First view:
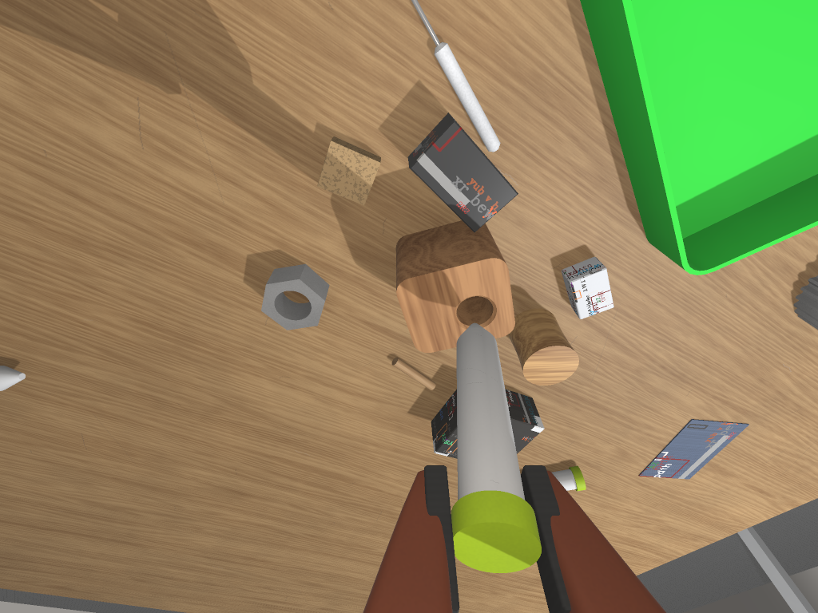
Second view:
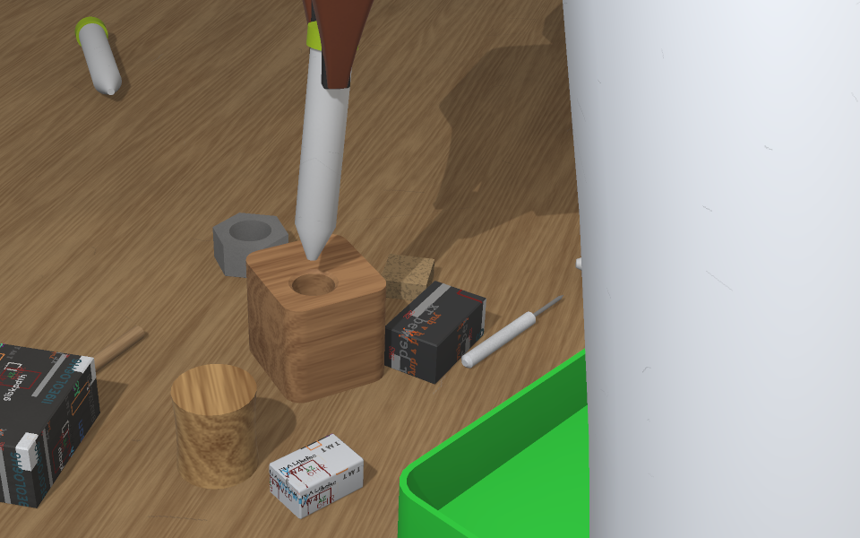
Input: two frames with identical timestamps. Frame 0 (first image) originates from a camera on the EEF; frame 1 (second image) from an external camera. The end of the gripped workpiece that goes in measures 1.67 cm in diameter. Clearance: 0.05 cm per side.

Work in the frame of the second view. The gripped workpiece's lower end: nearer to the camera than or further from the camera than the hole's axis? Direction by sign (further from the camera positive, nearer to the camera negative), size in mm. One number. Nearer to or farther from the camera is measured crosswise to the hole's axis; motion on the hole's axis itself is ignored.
2.0

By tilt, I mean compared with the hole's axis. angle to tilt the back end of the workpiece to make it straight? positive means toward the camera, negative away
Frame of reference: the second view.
+9°

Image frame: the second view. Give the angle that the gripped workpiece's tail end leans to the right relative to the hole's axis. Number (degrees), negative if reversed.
5

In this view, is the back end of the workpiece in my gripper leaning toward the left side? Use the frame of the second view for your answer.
No
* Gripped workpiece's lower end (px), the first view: (474, 326)
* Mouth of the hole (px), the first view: (475, 313)
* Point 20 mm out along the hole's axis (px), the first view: (483, 340)
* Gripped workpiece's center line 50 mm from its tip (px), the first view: (482, 404)
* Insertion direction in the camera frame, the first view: [-0.03, -0.58, 0.81]
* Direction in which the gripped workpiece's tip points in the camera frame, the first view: [0.11, -0.47, 0.87]
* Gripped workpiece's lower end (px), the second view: (312, 258)
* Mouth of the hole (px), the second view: (313, 282)
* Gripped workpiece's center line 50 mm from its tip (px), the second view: (323, 142)
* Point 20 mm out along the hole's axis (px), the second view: (313, 240)
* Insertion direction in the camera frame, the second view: [-0.04, 0.85, 0.53]
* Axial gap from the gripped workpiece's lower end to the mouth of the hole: 10.2 mm
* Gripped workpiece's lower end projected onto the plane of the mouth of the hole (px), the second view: (312, 279)
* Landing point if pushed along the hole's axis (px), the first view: (470, 313)

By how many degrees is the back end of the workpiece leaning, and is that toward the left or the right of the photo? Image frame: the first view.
5°, toward the left.

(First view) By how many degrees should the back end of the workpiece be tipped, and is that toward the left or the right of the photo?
5°, toward the right.
